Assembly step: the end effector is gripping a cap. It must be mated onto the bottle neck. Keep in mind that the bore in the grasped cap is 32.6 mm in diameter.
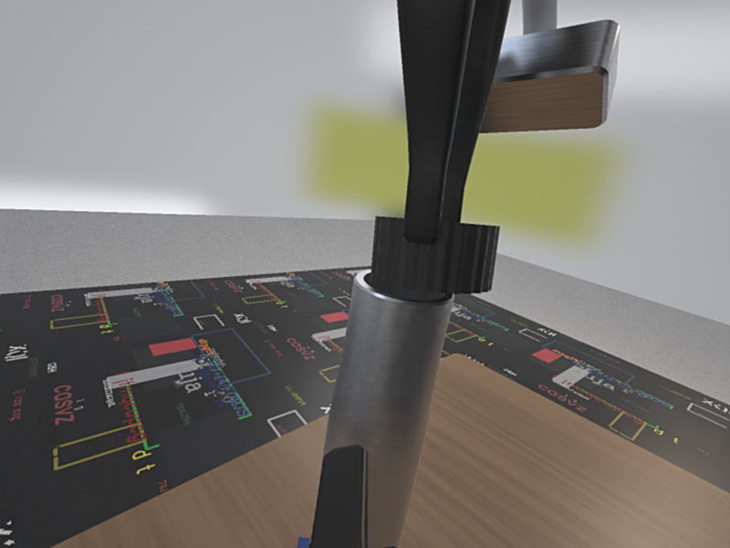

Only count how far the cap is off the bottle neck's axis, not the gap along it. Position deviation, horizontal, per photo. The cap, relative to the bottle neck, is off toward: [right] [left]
Right

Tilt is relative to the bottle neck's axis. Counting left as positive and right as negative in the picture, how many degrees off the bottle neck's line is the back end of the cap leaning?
5°

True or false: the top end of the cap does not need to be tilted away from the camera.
True

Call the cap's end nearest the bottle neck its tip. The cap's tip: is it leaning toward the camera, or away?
toward

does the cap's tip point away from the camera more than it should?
no
